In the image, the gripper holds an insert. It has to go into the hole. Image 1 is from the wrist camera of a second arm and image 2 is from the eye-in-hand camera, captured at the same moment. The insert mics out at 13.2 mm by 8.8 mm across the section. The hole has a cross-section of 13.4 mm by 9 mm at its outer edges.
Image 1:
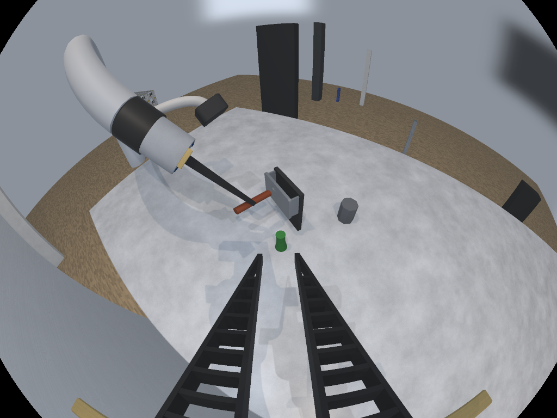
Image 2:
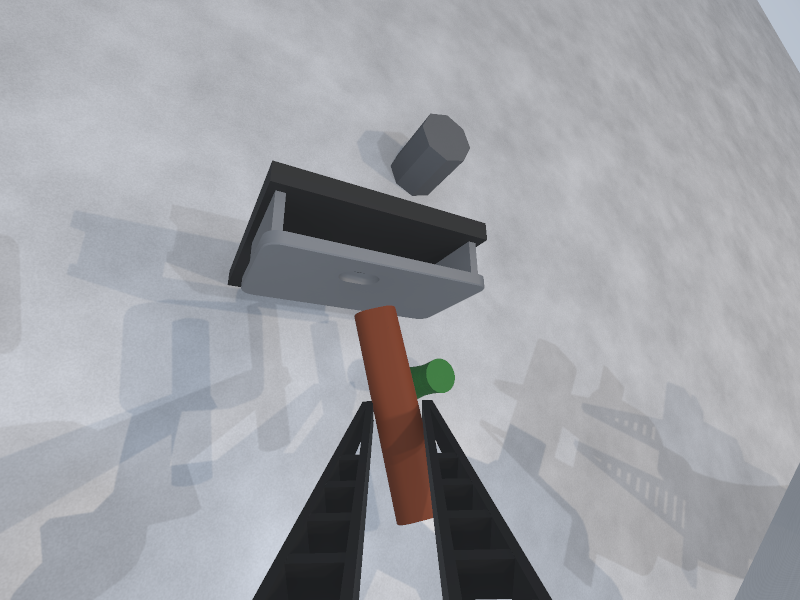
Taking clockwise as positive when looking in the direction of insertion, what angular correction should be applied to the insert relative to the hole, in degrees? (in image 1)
28°
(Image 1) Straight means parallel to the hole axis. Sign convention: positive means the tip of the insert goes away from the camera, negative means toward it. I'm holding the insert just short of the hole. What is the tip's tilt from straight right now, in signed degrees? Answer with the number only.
11
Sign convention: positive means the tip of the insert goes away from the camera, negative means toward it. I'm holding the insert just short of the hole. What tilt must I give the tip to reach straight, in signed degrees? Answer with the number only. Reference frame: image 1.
-11
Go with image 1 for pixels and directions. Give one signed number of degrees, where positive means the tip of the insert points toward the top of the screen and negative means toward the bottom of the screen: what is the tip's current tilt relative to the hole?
5
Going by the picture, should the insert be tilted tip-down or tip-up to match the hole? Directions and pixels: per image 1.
tip-down
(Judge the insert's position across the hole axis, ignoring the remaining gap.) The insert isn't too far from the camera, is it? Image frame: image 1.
No, it isn't.
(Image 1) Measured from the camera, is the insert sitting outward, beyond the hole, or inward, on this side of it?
Inward
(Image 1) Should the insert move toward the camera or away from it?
away
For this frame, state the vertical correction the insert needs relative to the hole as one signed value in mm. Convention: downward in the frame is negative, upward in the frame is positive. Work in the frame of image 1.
+2.3 mm
